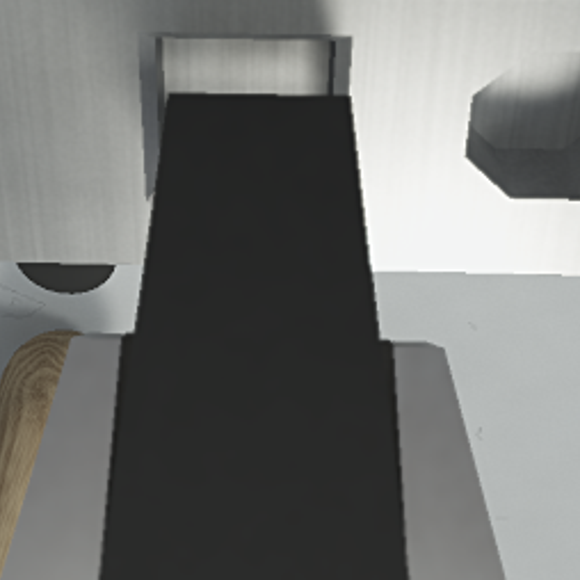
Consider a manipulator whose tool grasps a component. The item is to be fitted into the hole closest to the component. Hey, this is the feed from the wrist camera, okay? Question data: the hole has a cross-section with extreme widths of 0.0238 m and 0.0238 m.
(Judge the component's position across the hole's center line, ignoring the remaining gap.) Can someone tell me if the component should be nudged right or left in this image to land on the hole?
It should be nudged left.
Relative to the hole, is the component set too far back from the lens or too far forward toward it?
Too far back from the lens, 2.8 mm.
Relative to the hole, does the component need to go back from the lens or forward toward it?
Forward toward the lens, 2.8 mm.
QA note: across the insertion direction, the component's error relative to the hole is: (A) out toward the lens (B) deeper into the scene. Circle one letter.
B
